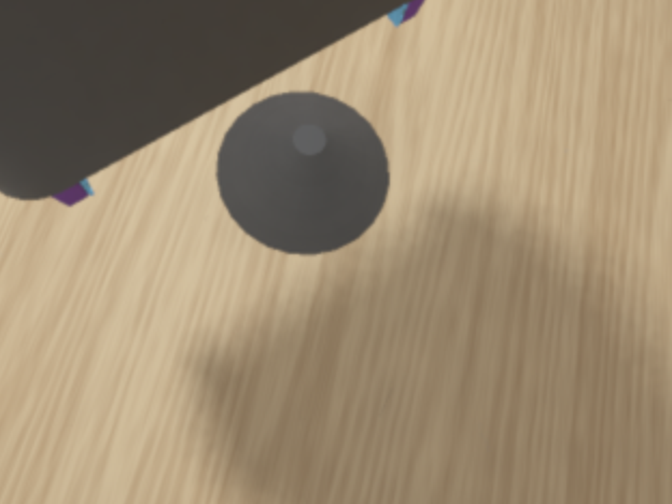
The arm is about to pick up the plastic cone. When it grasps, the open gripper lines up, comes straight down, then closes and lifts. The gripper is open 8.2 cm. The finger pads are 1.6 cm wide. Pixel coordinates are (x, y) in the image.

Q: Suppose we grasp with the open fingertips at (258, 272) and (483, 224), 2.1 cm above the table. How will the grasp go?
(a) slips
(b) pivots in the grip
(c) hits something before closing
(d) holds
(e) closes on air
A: e
